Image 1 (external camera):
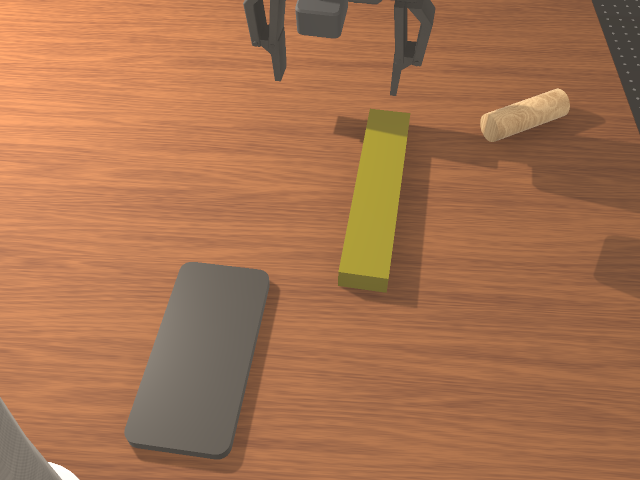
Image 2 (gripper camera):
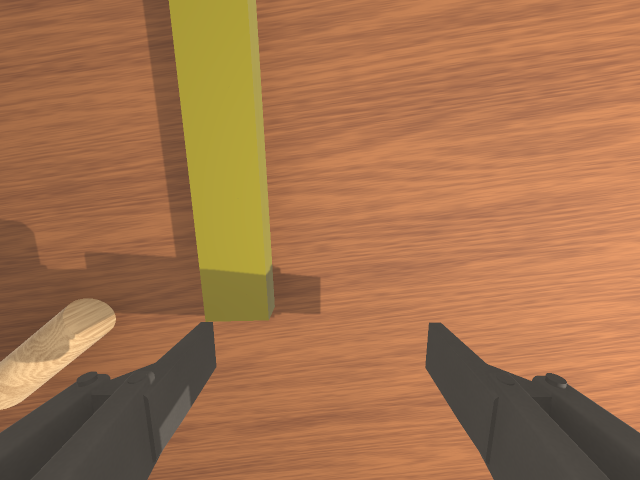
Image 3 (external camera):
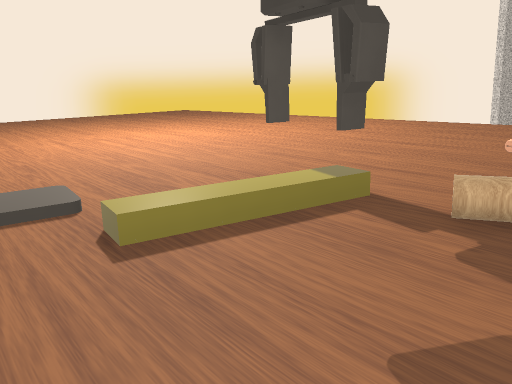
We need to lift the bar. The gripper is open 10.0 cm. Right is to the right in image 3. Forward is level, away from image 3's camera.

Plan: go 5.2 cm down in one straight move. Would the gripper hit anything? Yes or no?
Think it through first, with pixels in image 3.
Path of the gripper's tip: [310, 125] to [310, 183]
Height above the table: 5.0 cm to -0.2 cm
After 3.3 cm, a finger hits the bar at [336, 171].
Answer: Yes
